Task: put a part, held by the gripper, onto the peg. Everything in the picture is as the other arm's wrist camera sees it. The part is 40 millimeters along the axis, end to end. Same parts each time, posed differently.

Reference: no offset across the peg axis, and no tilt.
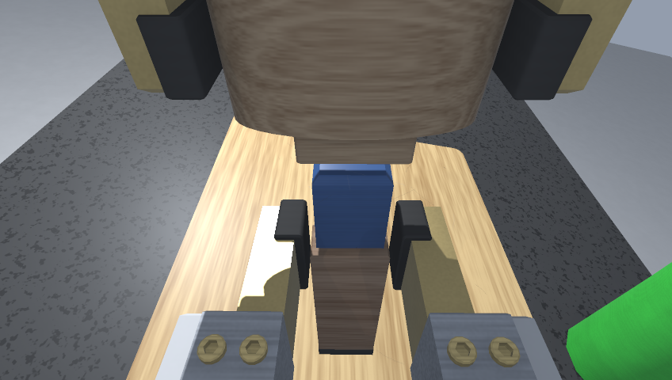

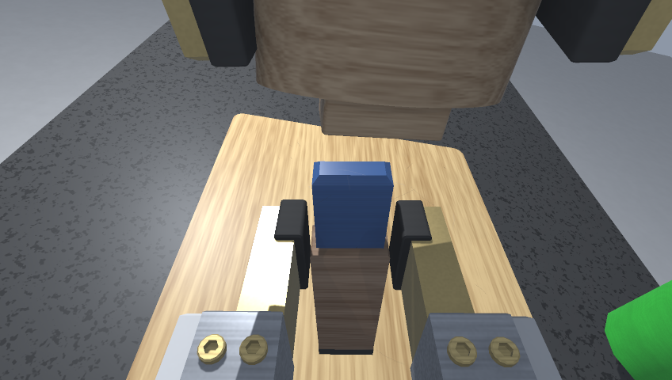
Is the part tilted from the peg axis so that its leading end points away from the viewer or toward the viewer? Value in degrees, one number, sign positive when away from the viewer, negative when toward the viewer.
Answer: -9
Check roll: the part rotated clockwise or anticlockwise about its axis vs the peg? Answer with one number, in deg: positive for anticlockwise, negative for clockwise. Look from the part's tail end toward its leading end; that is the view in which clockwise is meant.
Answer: 5
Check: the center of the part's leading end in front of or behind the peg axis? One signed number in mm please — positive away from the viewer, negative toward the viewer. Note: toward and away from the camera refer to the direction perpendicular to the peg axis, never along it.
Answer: 0.7
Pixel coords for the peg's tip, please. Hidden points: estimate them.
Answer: [352, 168]
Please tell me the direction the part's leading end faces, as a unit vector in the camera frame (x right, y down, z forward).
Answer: [-0.10, 0.81, 0.58]

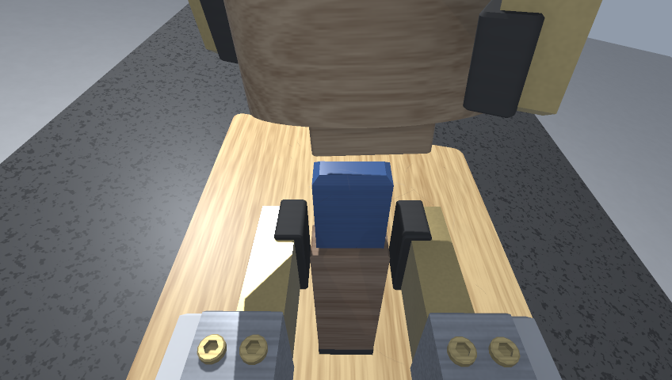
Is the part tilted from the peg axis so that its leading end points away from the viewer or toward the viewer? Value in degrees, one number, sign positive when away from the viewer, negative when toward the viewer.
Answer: -3
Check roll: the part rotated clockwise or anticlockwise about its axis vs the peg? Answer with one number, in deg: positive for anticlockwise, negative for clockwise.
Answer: 0
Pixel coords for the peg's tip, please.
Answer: [352, 168]
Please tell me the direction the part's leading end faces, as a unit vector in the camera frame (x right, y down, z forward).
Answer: [0.05, 0.76, 0.65]

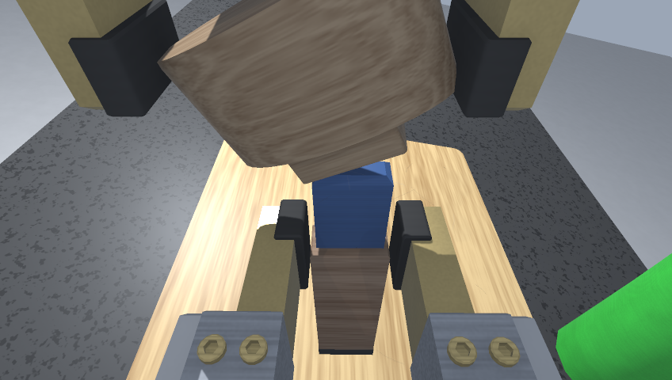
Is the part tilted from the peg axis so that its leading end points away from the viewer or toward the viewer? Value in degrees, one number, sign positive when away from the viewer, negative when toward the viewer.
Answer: 3
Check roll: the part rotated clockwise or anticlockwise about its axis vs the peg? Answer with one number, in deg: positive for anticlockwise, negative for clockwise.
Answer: -4
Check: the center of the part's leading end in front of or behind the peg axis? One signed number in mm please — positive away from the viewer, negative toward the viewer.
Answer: -0.2
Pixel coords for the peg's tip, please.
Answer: [352, 168]
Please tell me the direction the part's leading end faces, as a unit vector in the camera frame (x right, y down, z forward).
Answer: [0.44, 0.64, 0.63]

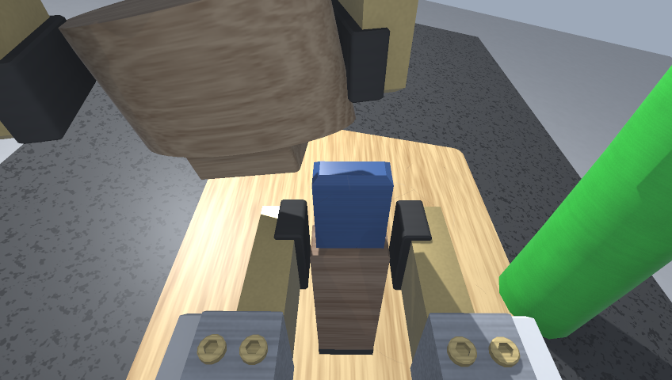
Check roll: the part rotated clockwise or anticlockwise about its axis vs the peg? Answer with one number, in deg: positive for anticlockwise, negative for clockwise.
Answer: -7
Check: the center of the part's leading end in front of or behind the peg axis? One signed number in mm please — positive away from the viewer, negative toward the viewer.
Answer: 4.2
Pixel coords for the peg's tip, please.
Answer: [352, 168]
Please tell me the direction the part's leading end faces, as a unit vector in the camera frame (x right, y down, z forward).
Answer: [0.22, 0.70, 0.68]

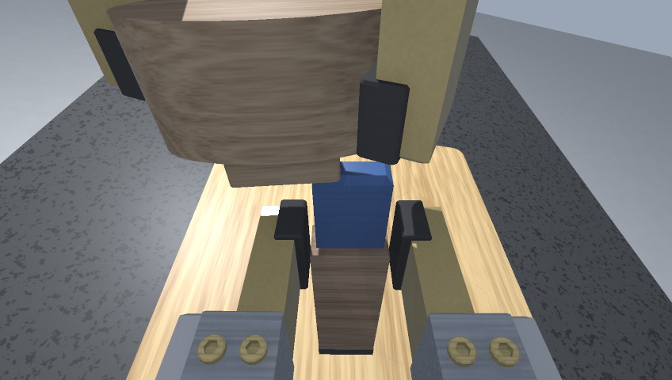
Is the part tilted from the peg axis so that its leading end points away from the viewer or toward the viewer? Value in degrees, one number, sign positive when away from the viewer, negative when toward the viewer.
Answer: -1
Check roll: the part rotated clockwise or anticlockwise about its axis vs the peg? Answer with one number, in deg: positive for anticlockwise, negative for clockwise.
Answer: 4
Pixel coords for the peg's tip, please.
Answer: [352, 168]
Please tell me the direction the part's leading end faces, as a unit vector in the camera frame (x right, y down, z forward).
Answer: [0.02, 0.73, 0.69]

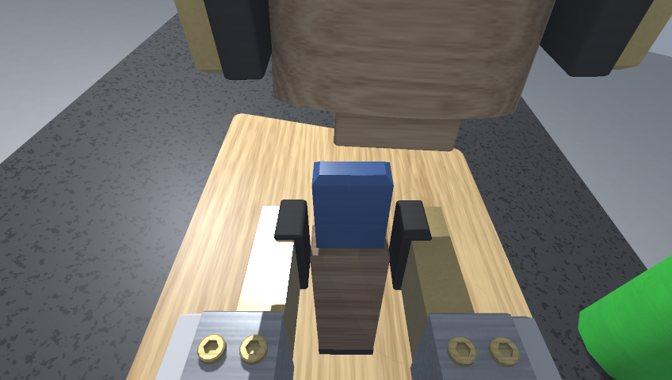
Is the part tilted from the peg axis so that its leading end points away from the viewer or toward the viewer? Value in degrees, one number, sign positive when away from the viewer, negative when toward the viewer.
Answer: -10
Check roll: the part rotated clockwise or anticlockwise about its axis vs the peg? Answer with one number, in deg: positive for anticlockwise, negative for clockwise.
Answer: 0
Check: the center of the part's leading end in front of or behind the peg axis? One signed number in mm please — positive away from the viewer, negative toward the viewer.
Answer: 1.3
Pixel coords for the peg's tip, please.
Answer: [352, 168]
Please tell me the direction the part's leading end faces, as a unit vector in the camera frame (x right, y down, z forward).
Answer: [-0.05, 0.83, 0.56]

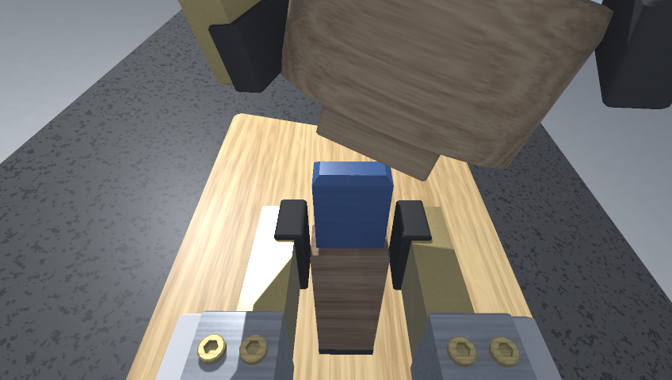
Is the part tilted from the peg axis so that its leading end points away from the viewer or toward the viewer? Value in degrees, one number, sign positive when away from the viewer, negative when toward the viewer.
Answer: -4
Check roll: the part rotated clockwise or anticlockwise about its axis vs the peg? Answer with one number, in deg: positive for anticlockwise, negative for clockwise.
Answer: -22
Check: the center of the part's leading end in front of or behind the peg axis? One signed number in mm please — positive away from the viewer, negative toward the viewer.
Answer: -1.5
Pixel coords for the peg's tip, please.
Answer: [352, 168]
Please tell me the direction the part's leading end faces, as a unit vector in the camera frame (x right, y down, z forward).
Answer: [-0.24, 0.72, 0.65]
